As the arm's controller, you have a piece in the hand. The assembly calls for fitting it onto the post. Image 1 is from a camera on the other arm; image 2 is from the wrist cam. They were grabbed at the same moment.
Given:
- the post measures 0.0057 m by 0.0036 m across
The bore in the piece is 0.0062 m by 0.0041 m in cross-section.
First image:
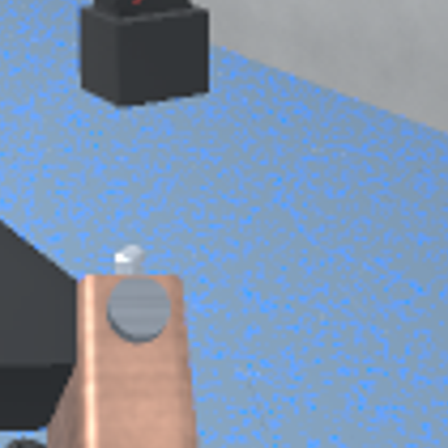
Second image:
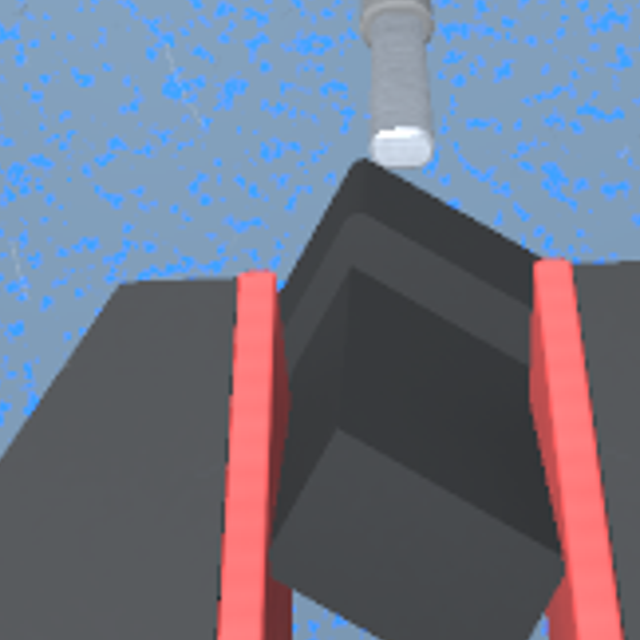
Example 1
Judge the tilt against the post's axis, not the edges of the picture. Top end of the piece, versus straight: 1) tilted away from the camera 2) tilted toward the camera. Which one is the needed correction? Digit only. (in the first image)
2
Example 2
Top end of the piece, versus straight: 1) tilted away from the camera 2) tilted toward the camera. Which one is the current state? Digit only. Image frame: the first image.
1
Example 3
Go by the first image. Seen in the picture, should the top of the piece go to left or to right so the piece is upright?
right
